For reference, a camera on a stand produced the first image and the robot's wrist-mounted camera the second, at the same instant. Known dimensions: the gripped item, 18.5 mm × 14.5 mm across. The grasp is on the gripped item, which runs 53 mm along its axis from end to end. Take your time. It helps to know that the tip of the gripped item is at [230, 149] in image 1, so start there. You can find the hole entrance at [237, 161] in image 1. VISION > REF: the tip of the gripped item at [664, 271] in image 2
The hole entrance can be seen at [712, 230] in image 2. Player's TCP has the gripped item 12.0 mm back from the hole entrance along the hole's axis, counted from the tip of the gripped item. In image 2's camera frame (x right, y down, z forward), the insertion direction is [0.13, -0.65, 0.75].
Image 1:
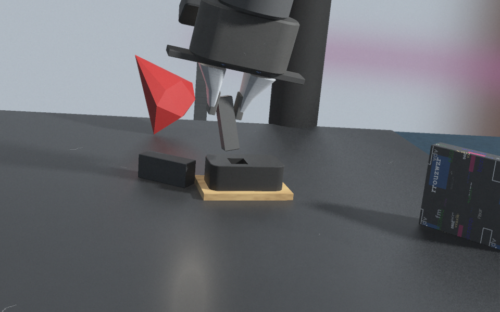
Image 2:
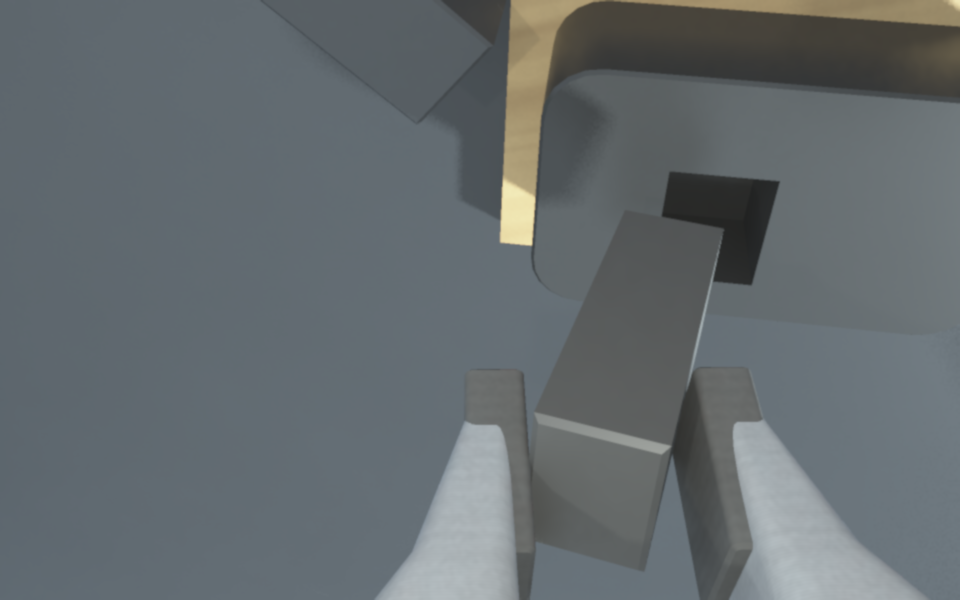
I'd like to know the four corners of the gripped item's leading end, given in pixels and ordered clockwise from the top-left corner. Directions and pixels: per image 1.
[222, 149], [235, 147], [238, 149], [225, 151]
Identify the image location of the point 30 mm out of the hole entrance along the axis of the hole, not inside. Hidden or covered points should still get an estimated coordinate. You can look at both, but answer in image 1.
[239, 131]
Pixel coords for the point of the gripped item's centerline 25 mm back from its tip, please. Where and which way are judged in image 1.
[227, 124]
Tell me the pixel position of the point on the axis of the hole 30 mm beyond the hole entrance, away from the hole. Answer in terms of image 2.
[723, 358]
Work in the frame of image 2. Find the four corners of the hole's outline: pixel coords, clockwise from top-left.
[669, 171], [780, 181], [751, 285], [650, 275]
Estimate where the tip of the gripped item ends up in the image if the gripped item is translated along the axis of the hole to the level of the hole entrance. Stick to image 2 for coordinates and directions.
[663, 225]
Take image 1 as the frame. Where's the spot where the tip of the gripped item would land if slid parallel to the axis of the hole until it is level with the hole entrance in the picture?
[229, 160]
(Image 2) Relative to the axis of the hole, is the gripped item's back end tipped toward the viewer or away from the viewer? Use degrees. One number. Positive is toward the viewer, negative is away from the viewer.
11
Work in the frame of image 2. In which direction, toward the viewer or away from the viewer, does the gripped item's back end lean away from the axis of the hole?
toward
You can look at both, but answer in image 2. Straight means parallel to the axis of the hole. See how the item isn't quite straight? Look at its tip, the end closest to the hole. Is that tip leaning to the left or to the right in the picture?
Right
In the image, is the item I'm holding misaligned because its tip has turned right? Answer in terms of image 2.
Yes
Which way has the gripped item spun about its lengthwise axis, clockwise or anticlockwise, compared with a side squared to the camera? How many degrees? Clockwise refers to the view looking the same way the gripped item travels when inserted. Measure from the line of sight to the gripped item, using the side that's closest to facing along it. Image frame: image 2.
7° anticlockwise
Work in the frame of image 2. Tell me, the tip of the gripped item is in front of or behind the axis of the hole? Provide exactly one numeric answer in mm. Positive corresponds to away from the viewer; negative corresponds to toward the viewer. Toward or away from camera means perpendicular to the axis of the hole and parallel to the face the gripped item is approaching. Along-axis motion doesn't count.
-2
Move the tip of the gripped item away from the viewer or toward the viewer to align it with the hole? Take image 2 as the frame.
away
